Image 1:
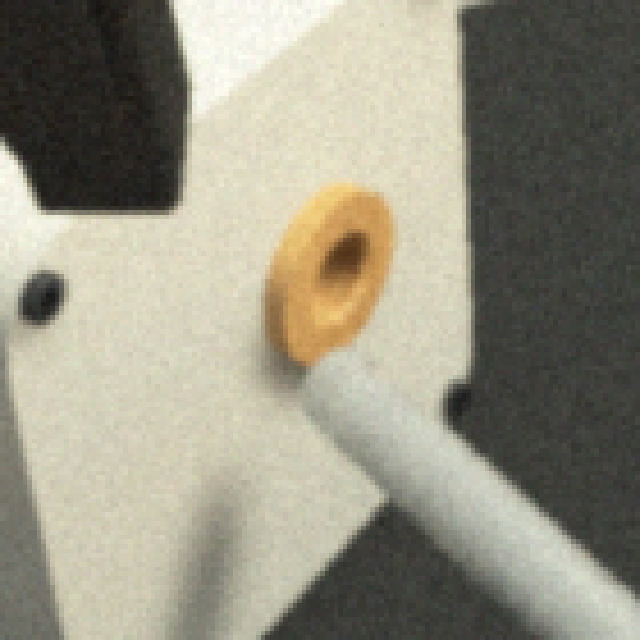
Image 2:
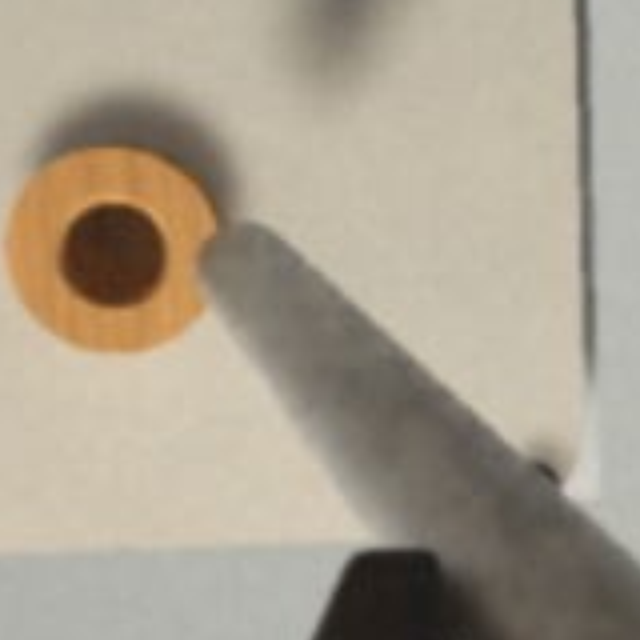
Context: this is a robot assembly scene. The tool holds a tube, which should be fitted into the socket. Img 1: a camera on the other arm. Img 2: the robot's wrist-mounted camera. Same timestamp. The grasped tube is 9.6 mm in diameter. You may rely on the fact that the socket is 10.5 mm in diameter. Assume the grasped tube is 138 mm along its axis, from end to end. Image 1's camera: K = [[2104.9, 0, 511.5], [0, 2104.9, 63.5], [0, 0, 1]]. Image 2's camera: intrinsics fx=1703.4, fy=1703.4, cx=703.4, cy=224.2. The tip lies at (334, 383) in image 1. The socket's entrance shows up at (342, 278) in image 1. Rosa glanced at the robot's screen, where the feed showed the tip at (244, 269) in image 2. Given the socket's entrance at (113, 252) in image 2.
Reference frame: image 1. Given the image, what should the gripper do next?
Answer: Tilt the tube's rear end 14° up in the image and 13° away from the camera, pivoting on its tip. Move the tube 1.1 cm up in the image and 1.0 cm away from the camera. Then guide it straight in.
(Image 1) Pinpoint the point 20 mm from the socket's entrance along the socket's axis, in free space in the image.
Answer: (483, 337)
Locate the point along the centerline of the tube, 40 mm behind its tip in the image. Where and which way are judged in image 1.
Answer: (563, 598)
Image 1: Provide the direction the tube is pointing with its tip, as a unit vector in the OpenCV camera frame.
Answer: [-0.62, -0.44, 0.65]
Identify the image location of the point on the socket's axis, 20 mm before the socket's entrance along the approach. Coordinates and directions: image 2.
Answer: (56, 291)
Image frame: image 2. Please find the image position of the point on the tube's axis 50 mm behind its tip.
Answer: (350, 390)
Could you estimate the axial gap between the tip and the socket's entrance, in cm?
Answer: 1.0 cm
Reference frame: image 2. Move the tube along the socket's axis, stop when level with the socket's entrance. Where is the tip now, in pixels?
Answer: (262, 250)
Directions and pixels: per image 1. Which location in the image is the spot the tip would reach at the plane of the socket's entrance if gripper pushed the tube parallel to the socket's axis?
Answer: (263, 352)
